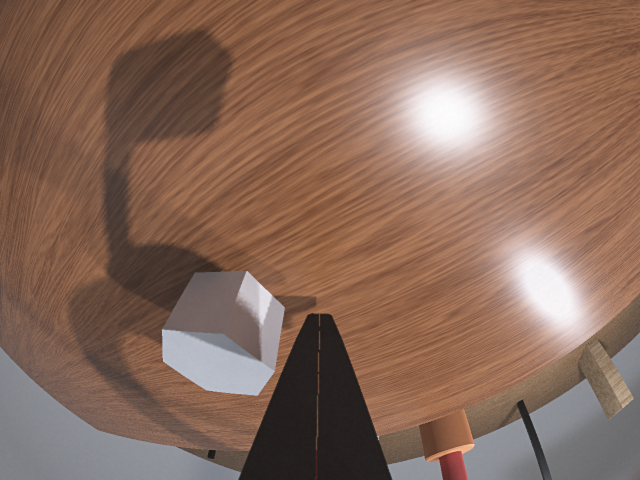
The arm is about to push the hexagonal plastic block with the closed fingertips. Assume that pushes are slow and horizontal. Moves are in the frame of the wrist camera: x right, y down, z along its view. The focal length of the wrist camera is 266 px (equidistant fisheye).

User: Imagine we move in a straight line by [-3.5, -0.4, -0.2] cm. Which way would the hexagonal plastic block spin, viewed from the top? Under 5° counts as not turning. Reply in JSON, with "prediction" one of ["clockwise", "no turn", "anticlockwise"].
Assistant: {"prediction": "anticlockwise"}

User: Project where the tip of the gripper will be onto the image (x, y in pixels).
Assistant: [251, 309]

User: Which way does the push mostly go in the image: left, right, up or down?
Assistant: left

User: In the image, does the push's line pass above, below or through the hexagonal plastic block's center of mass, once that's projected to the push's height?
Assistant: Above it
